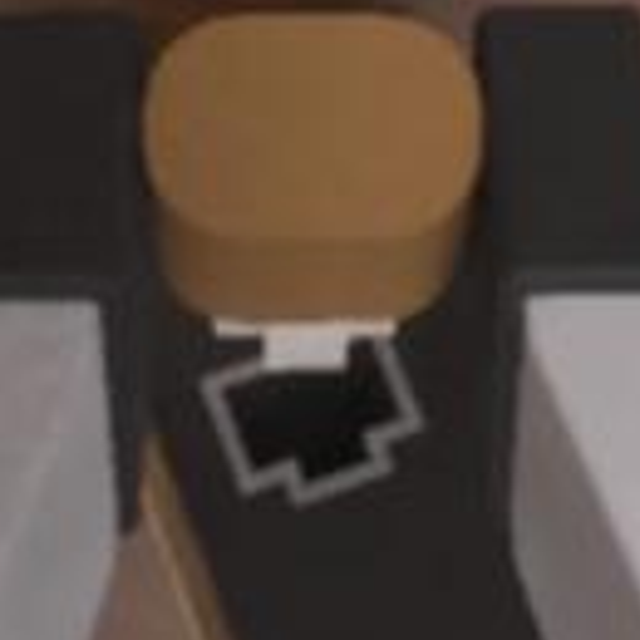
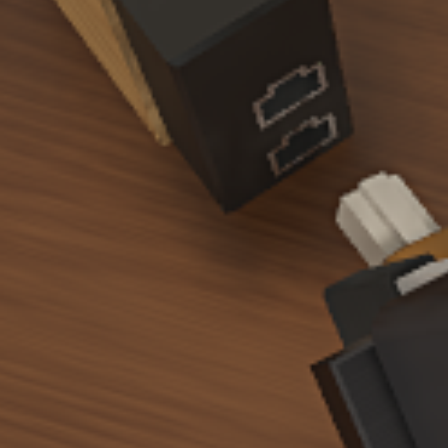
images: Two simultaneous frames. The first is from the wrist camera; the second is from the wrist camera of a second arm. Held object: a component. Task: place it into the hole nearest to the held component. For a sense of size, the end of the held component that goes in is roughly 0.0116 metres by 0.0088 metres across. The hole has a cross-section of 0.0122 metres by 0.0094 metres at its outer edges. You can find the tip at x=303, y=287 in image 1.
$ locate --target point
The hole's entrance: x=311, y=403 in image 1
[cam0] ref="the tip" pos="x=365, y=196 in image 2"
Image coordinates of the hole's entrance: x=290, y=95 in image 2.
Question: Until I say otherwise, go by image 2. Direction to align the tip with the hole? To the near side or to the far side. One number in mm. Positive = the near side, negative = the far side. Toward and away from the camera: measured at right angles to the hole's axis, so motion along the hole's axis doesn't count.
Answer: +1.7
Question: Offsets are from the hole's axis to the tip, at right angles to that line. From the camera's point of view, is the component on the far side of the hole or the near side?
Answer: The far side
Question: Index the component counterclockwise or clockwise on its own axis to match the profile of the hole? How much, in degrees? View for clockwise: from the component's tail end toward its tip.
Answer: 20.1° counterclockwise
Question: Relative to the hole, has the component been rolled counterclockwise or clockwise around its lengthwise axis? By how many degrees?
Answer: 20.1° clockwise
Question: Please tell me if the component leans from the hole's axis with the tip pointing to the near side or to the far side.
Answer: far side
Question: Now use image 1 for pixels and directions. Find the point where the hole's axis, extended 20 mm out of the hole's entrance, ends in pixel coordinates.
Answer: x=310, y=327
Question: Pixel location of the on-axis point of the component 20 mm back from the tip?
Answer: x=308, y=197
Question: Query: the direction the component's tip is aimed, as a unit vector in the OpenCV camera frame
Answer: [-0.01, 0.30, 0.95]
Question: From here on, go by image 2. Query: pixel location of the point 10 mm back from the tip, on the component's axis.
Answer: x=397, y=237
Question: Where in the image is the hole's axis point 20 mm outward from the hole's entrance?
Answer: x=354, y=176
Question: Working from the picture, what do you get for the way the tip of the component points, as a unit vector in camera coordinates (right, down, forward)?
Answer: [-0.59, -0.71, 0.38]
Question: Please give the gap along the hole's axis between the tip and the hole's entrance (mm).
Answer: 23.5
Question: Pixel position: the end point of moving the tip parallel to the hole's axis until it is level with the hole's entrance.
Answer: x=291, y=100
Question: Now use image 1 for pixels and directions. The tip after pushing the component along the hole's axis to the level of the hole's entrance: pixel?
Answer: x=305, y=381
